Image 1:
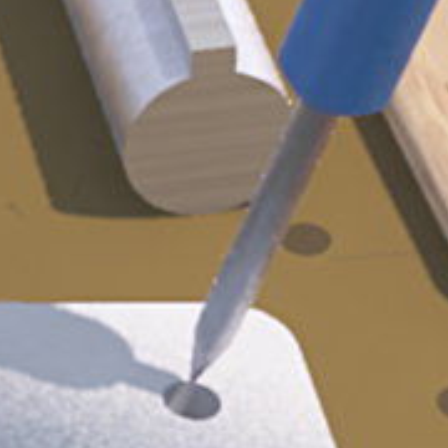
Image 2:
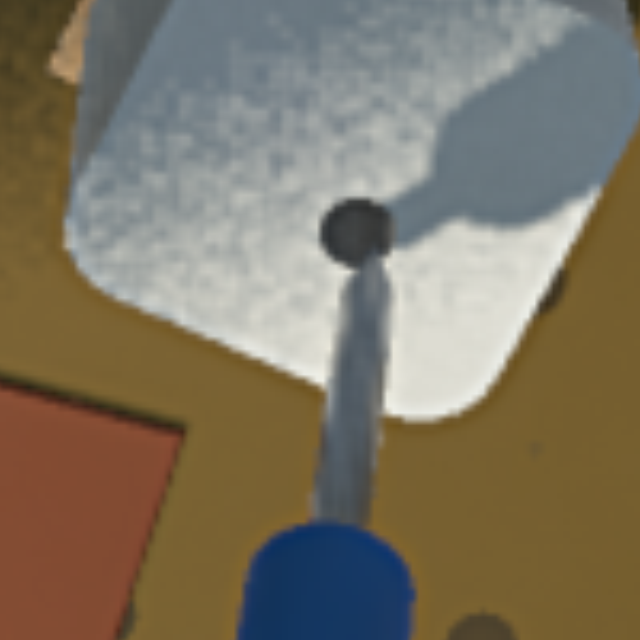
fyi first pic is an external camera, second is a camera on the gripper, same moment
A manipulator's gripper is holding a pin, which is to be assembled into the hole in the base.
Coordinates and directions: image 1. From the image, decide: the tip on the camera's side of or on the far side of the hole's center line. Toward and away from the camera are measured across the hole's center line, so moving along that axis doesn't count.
far side
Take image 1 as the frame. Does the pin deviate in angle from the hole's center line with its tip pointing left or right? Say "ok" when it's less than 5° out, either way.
left
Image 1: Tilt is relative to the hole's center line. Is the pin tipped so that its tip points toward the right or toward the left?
Its tip points toward the left.
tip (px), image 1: (192, 380)
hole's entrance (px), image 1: (192, 400)
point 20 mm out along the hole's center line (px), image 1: (237, 204)
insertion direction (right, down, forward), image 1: [-0.16, 0.80, 0.58]
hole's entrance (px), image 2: (358, 233)
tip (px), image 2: (374, 249)
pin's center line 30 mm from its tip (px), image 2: (332, 568)
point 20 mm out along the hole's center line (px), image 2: (368, 395)
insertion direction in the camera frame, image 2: [-0.01, -0.29, 0.96]
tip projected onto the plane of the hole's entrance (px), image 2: (373, 240)
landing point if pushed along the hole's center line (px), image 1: (189, 391)
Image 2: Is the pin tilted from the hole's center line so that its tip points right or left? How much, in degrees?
right, 7°
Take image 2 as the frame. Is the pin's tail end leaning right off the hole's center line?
no
